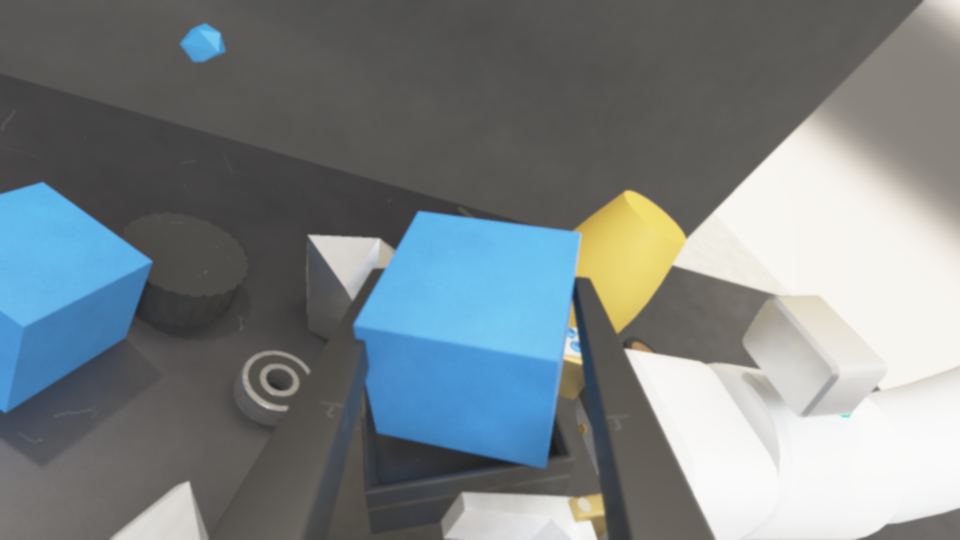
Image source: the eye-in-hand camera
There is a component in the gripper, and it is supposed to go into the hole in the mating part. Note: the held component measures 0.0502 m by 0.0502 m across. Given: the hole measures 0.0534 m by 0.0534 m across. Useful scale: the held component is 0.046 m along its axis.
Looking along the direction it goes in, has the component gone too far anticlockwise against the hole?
No
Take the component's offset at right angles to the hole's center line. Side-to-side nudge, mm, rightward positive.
-7.5 mm
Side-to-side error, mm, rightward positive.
7.5 mm
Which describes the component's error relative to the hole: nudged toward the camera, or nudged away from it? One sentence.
It's nudged away from the camera.
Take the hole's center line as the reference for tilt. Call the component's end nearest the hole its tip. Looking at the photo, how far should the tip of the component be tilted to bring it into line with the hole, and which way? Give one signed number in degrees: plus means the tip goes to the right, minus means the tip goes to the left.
-3°
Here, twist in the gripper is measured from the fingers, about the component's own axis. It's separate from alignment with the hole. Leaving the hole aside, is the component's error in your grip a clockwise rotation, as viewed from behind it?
Yes
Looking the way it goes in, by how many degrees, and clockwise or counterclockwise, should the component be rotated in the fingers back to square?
It should be rotated 12° counterclockwise back to square.
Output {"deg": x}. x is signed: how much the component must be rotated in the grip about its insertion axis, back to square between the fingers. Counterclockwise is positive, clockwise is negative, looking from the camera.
{"deg": 12}
